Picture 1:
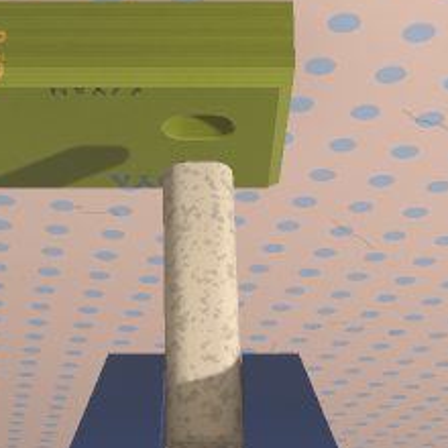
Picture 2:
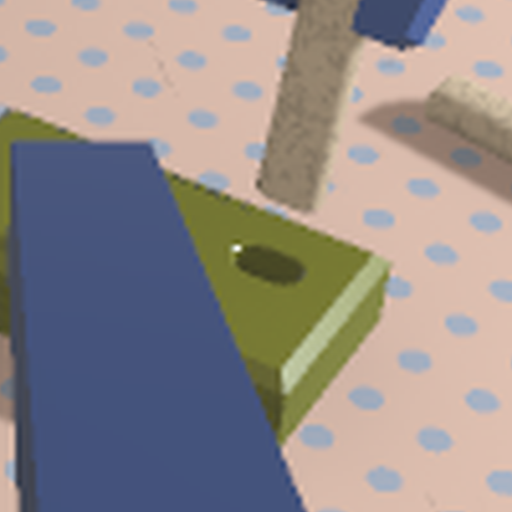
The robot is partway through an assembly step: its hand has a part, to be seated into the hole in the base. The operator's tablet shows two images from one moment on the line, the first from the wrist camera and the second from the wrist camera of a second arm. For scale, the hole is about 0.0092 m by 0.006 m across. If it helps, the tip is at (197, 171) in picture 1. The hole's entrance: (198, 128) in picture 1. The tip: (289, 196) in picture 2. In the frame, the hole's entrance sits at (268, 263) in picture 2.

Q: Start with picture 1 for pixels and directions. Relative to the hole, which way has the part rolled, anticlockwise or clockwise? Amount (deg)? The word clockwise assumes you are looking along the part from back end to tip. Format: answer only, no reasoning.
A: 0.0°

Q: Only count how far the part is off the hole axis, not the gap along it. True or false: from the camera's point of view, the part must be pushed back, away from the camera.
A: True

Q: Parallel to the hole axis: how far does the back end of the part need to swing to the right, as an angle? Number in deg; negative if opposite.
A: -1.4

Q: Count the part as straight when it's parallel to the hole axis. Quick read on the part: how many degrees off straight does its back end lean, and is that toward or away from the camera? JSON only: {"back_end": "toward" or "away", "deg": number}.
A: {"back_end": "toward", "deg": 6.8}
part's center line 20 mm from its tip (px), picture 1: (201, 312)
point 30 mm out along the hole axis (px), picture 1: (197, 343)
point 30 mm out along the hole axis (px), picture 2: (300, 68)
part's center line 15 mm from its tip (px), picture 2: (314, 93)
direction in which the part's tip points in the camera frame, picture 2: [-0.13, 0.85, 0.51]
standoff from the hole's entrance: 8.3 mm
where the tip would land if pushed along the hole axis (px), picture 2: (280, 248)
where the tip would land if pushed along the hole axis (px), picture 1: (197, 113)
